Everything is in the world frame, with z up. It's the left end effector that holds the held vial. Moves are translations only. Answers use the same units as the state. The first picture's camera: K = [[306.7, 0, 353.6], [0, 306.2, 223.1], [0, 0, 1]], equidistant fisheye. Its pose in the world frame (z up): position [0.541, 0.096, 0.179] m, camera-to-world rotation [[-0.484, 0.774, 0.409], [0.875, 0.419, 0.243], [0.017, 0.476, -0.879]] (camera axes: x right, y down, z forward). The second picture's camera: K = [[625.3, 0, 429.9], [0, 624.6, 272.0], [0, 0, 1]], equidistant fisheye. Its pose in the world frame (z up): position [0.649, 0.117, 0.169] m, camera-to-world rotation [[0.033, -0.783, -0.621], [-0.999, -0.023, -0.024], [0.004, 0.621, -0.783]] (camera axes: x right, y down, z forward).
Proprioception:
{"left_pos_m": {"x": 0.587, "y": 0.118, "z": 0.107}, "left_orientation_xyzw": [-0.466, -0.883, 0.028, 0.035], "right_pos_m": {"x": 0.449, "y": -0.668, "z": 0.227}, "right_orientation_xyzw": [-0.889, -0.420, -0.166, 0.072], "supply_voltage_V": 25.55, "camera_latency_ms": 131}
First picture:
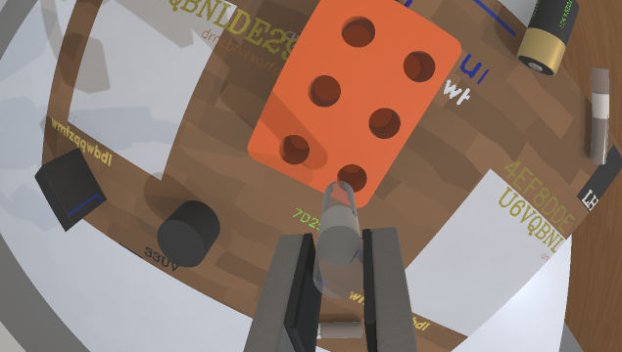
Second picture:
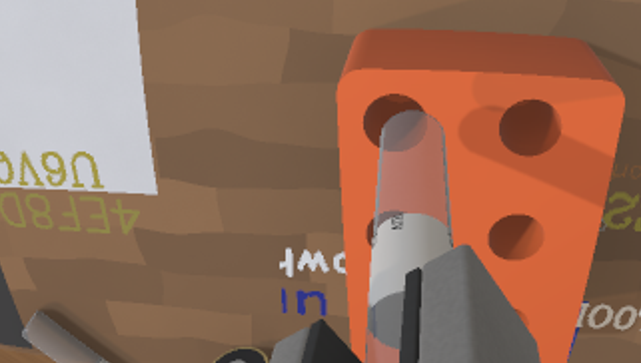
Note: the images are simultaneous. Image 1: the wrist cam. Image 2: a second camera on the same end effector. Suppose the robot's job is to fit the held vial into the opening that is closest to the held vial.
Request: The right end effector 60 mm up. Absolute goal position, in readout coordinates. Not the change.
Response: {"x": 0.449, "y": -0.668, "z": 0.287}
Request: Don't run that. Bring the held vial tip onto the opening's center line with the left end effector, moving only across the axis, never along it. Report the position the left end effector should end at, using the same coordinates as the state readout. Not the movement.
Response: {"x": 0.582, "y": 0.122, "z": 0.107}
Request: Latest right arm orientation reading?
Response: [-0.889, -0.420, -0.166, 0.072]
